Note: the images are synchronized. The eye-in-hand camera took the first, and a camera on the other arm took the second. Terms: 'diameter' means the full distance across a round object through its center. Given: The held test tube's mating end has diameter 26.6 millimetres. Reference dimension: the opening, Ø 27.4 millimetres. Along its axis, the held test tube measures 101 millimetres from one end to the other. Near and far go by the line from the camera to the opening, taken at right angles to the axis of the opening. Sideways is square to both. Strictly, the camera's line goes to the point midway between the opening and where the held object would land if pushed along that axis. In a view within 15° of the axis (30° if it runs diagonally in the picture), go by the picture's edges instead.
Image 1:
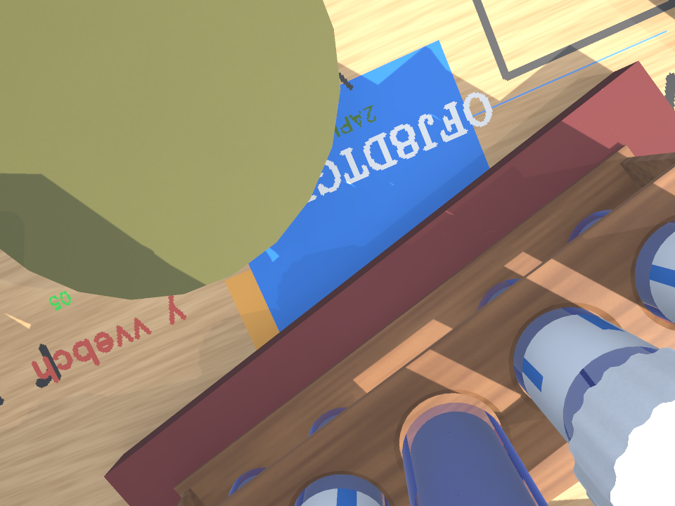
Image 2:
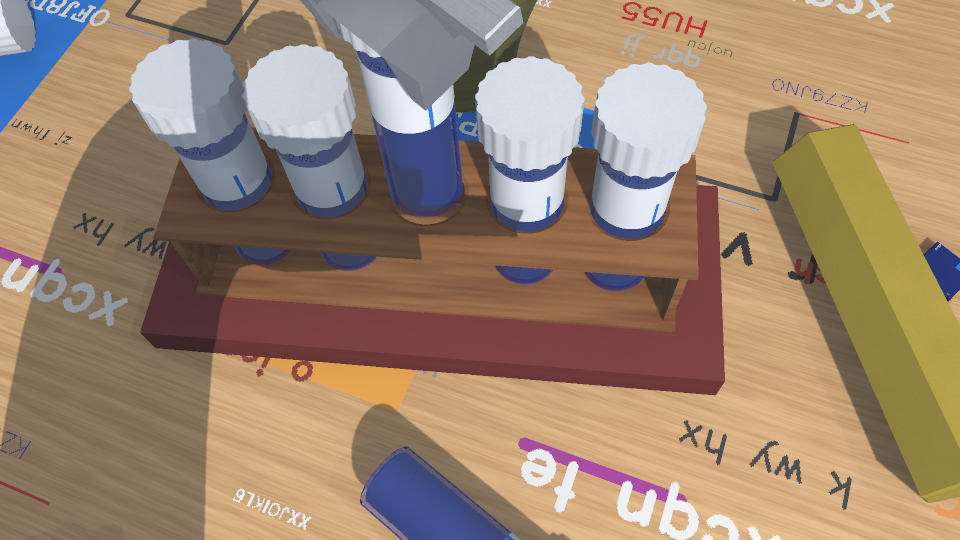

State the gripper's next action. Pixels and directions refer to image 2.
It's lined up and straight, so slide it straight in.
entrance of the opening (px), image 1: (452, 445)
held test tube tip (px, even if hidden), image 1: (454, 450)
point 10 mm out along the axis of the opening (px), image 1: (460, 465)
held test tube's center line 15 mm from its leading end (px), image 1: (466, 484)
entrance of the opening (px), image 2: (427, 191)
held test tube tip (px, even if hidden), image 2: (426, 188)
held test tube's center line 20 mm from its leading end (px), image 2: (421, 155)
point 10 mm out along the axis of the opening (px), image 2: (425, 175)
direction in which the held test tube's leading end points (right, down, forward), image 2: [0.04, 0.47, 0.88]
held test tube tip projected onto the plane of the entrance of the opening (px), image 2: (427, 191)
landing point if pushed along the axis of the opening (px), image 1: (452, 445)
